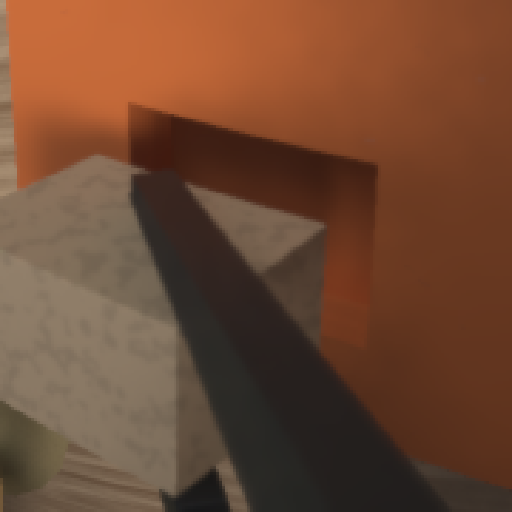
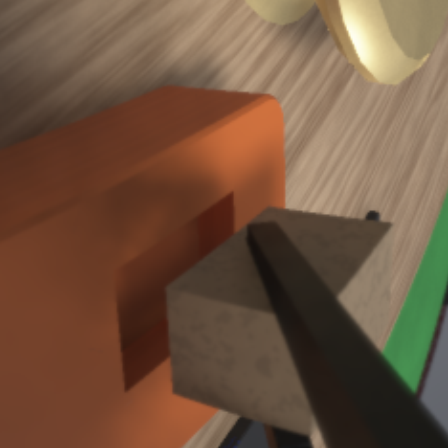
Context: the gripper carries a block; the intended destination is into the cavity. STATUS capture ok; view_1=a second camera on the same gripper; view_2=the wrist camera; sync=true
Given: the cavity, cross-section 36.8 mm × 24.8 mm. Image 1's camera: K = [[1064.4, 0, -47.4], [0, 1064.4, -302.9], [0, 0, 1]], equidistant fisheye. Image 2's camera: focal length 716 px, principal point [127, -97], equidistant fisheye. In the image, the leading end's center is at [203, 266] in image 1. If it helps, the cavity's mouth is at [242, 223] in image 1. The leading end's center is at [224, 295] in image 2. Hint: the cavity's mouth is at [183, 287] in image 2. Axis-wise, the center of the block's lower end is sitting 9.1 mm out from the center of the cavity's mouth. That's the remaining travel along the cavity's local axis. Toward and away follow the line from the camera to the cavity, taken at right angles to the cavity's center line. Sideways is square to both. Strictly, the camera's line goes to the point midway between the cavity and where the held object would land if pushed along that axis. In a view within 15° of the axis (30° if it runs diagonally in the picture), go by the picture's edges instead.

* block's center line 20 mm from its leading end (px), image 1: [80, 340]
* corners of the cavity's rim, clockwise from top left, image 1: [127, 102], [378, 164], [365, 348], [131, 264]
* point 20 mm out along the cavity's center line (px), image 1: [131, 291]
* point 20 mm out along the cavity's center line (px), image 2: [285, 312]
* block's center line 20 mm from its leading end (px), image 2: [334, 319]
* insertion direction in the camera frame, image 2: [-0.79, 0.06, 0.61]
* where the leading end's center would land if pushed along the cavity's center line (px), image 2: [179, 284]
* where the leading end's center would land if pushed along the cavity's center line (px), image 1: [250, 235]

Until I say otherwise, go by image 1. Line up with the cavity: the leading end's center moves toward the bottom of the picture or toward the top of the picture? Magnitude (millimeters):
up, 1.9 mm

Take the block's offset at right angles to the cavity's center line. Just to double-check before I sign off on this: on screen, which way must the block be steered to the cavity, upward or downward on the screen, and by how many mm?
Upward, 1.9 mm

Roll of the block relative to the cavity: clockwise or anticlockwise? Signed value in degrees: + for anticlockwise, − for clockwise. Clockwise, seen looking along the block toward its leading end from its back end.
0

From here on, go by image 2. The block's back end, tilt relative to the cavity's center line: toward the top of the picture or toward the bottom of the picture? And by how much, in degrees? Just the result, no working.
0°

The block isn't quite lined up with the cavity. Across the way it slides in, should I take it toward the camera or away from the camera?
away

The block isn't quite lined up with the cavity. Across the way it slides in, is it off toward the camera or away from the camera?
toward
